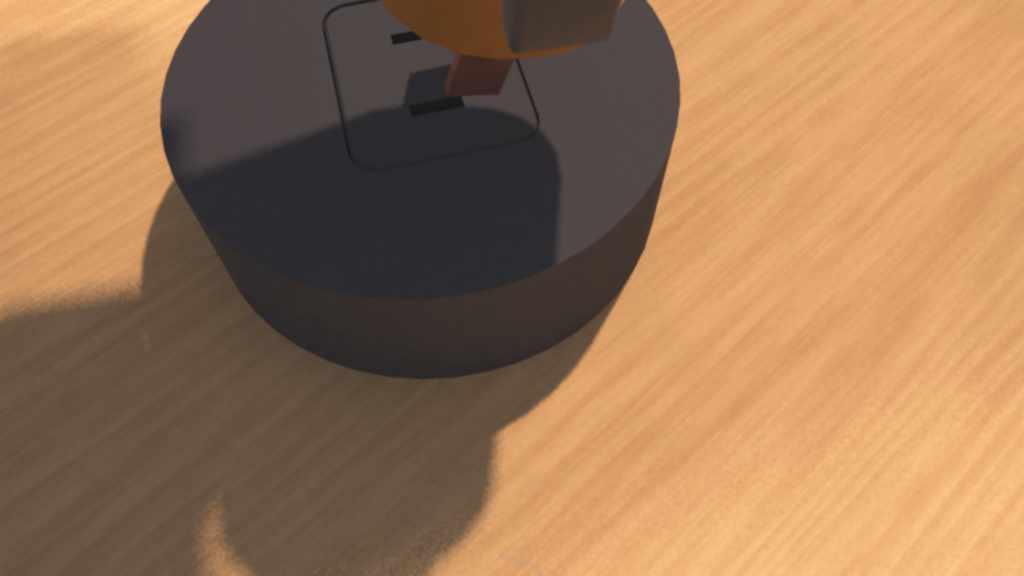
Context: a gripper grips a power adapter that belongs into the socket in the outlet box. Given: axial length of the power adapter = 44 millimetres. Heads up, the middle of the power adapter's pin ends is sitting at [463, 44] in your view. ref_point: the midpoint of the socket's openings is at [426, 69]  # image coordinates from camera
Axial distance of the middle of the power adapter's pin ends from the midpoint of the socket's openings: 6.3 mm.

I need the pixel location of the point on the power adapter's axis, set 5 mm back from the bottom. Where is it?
[471, 20]
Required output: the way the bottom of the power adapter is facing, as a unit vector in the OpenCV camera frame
[-0.24, 0.28, 0.93]
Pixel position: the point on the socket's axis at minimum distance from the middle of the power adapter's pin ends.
[421, 32]
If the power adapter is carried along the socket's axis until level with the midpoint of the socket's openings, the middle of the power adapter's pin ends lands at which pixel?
[465, 81]
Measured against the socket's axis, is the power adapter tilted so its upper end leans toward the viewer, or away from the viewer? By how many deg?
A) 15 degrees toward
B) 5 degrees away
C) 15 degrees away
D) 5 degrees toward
A
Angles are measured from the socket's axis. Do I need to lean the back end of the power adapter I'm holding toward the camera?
No.
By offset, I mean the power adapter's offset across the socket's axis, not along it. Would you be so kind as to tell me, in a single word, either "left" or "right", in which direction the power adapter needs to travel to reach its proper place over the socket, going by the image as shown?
left
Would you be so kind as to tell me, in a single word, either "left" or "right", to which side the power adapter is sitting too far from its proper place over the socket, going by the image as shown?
right
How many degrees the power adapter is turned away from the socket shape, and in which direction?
3° clockwise
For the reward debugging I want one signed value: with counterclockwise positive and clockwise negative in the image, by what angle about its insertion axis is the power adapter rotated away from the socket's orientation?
-3°
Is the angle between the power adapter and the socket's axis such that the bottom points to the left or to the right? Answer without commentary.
Left
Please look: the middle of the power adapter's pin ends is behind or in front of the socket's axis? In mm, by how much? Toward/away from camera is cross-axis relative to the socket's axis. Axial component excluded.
2.6 mm in front
